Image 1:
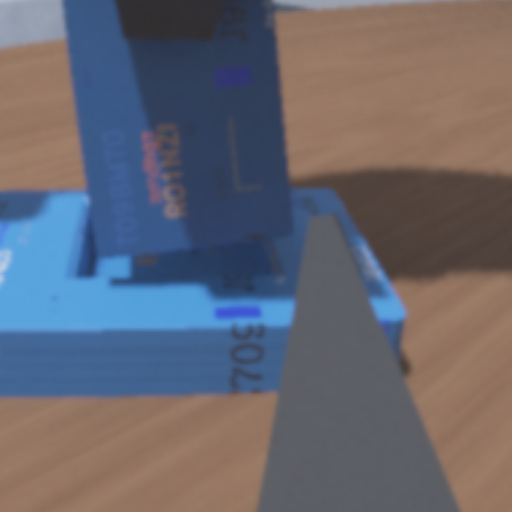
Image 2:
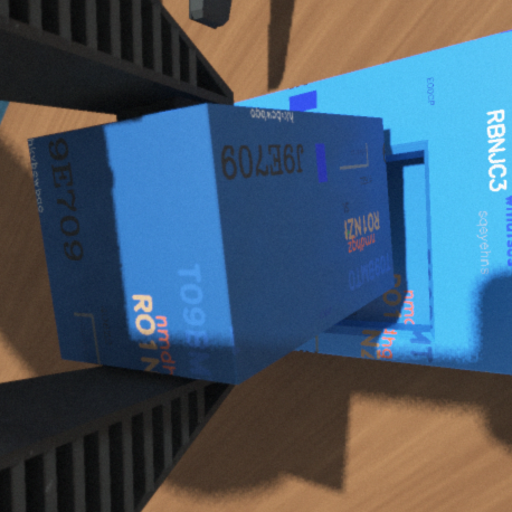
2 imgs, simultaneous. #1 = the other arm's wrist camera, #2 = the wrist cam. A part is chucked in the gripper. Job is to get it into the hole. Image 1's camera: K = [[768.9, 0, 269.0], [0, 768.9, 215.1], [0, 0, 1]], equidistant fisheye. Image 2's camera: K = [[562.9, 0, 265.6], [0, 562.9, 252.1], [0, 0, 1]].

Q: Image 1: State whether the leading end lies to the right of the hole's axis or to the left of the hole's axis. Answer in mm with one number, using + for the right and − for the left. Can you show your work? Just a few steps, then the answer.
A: Leading end at (194, 222), hole at (172, 231)
Gap along the axis ≈ 6.9 mm
Pushed straight in, it lands at (193, 248)
Its miss has a component of 21.4 px to the right
Scale that way ≈ 4.07 px/mm
Offset = 21.4 / 4.07 = 5.3 mm
=> +5.3
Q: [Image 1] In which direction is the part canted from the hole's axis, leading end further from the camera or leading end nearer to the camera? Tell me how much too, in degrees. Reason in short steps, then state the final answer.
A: If it were straight, the part would be seen about 67° from end-on
It's seen about 74° from end-on
Its tail end leans 74 - 67 = 7° further from the camera, so its leading end points nearer to the camera
=> Nearer, 7°
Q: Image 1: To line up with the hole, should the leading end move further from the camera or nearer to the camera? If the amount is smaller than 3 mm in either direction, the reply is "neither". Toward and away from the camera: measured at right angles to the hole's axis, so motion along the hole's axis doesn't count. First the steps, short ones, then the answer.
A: Image 1: leading end at (194, 222), hole at (172, 231)
Image 2: leading end at (314, 208), hole at (344, 244)
Let g be the gap along the axis, d the offset away from image 1's camera, and s the offset to the right in image 1
s ≈ 5.2 mm
In image 1 it looks 2.3 mm out along the axis: 0.91 g + 0.41 d - 0.01 s = 2.3
In image 2 it looks -9.9 mm across the axis (down is positive): 1.0 d - 0.04 s = -9.9
Solving: g = 7.0 mm, d = -9.7 mm
=> Further
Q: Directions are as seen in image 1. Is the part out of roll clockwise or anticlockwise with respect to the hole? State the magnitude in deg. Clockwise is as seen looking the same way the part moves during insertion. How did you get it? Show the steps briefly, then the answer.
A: Across its leading end, its midline runs from (106, 232) to (281, 211)
Matched to the hole, that would run from (106, 233) to (281, 211)
So it's rolled about 1° clockwise
=> Clockwise, 1°
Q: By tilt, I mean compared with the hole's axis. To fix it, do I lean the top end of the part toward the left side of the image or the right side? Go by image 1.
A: Right side
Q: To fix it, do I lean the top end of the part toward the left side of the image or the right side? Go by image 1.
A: Right side
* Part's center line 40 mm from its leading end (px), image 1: (174, 52)
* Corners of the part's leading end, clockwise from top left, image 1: (113, 210), (271, 191), (294, 236), (97, 260)
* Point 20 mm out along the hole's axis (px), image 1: (172, 156)
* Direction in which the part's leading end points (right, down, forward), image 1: [0.09, 0.96, 0.27]
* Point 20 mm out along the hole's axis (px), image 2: (301, 246)
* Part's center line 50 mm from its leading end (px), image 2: (194, 234)
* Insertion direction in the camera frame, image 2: [0.64, -0.03, 0.76]
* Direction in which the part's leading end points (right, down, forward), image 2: [0.54, -0.17, 0.83]
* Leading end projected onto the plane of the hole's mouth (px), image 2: (328, 209)
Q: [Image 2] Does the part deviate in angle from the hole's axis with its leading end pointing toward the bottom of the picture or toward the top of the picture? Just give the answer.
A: Up
